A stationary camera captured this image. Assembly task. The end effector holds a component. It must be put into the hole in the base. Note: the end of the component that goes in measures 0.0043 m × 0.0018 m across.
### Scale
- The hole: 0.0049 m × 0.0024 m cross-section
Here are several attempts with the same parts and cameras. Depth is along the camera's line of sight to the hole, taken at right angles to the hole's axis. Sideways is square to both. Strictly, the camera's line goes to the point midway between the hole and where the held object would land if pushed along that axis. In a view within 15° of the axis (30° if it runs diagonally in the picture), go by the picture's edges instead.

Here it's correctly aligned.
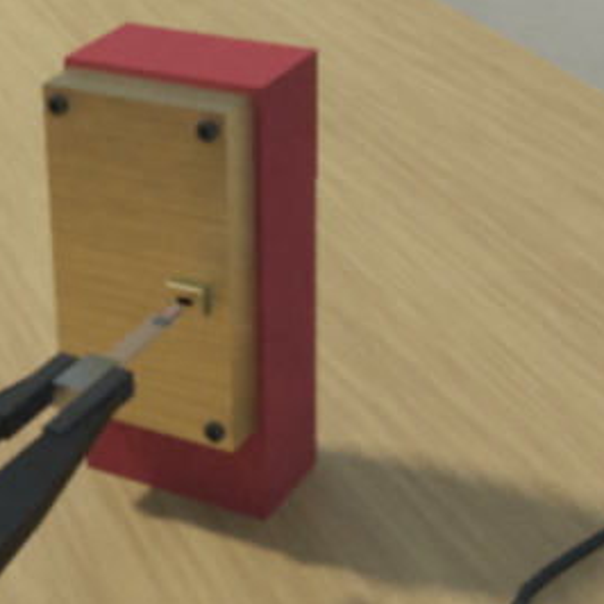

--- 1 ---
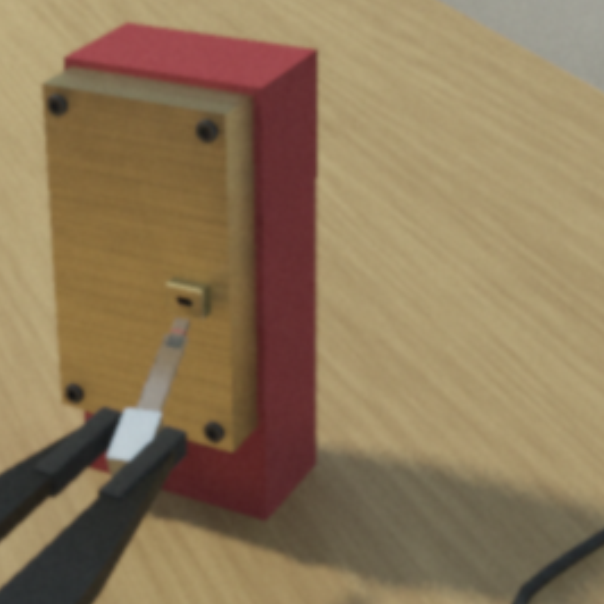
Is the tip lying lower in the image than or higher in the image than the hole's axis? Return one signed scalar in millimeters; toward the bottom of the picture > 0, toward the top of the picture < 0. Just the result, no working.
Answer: 3.8
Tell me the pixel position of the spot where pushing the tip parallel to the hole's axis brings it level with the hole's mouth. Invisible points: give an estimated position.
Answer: (188, 316)
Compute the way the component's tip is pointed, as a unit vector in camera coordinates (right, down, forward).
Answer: [0.30, -0.60, 0.74]

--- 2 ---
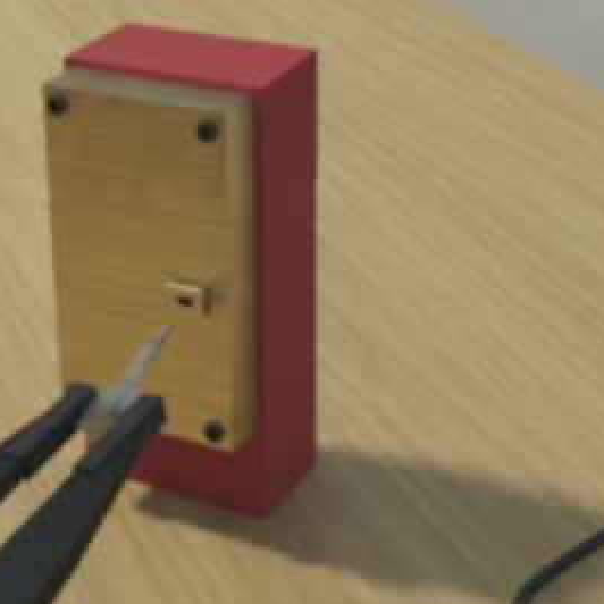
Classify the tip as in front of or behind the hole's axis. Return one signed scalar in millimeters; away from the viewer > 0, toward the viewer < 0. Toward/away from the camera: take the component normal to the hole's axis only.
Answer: 2.4
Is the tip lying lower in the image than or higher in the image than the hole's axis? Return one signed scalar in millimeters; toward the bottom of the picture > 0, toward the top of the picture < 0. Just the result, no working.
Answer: 2.1
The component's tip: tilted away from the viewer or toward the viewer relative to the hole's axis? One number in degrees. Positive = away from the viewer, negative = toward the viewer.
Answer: 10
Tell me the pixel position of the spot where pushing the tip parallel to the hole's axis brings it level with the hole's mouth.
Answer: (184, 311)
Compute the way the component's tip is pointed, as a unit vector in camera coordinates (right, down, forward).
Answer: [0.32, -0.35, 0.88]

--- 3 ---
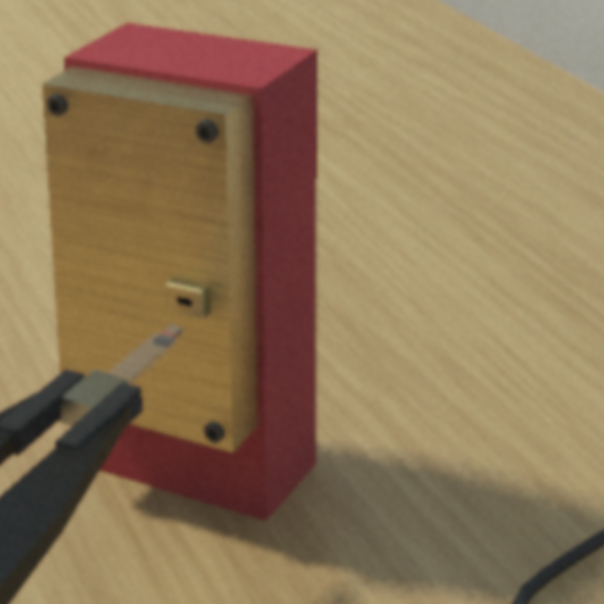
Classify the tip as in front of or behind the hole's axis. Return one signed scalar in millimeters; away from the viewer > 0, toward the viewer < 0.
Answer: 6.3
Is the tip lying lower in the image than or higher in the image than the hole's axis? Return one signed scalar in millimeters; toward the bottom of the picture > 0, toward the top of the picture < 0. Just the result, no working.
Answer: 4.2
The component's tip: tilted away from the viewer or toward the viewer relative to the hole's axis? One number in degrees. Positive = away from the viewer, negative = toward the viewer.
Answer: 3
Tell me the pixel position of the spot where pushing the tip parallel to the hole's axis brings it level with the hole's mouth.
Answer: (181, 324)
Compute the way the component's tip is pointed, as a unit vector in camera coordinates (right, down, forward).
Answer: [0.49, -0.31, 0.81]
